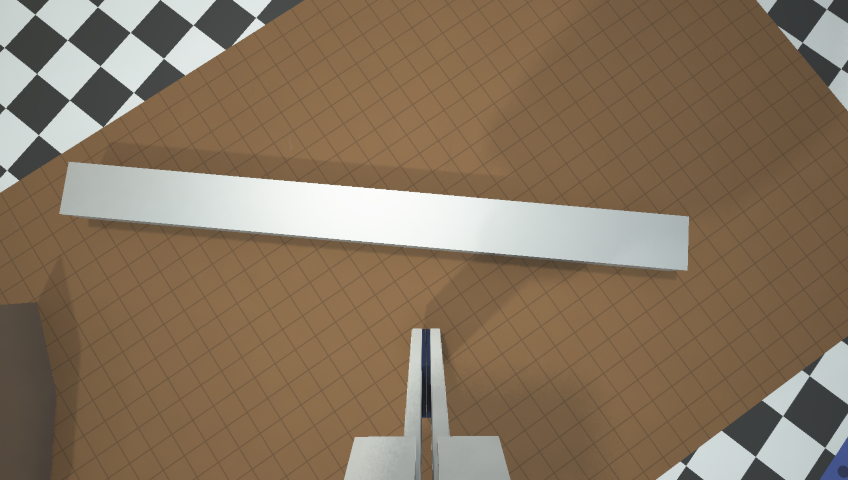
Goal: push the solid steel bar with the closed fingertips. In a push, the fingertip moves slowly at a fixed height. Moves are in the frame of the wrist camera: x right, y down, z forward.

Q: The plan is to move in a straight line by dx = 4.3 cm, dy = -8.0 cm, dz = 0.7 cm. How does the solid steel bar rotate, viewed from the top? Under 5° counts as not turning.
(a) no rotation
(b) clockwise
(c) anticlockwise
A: c

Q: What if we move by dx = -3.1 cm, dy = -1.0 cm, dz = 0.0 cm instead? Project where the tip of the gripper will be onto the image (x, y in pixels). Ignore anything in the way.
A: (349, 326)
